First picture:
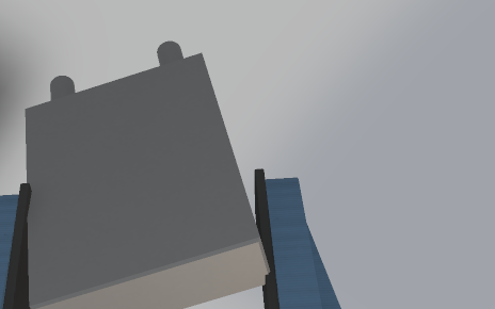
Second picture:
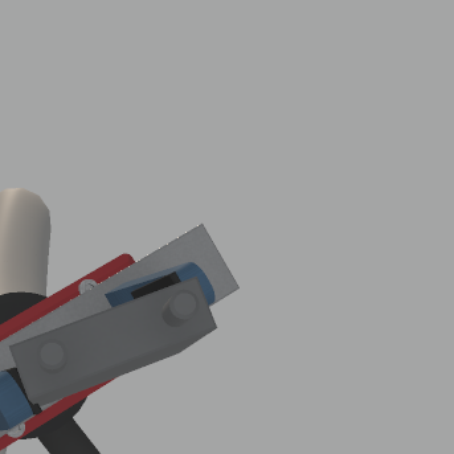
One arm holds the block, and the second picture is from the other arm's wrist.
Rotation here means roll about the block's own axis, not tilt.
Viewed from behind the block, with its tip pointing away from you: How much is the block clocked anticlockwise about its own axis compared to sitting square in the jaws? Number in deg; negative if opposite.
+11
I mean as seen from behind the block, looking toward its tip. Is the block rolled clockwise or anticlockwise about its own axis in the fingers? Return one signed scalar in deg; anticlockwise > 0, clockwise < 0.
+11
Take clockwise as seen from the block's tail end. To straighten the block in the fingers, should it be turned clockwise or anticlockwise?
clockwise
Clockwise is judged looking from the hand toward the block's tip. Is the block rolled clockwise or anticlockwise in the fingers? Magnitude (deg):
anticlockwise, 11°
